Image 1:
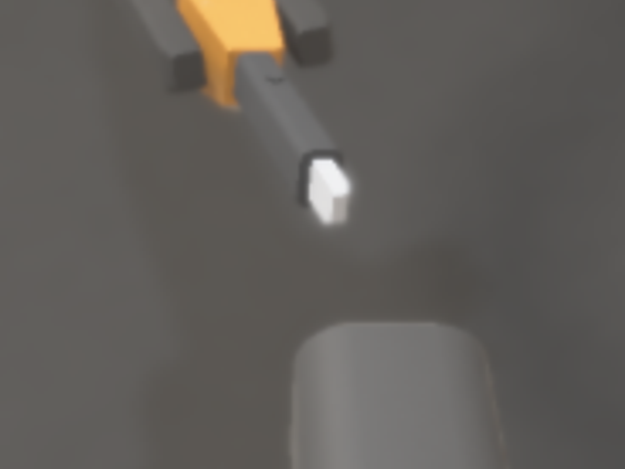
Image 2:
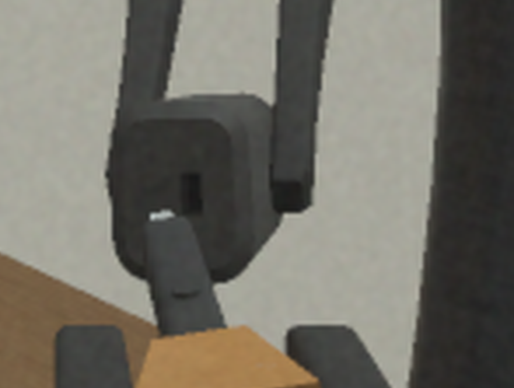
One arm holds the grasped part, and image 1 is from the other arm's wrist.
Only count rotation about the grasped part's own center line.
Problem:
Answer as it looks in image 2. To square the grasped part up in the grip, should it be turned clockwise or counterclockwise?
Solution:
Clockwise
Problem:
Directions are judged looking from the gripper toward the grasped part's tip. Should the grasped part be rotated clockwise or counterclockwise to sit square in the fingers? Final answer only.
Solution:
Clockwise
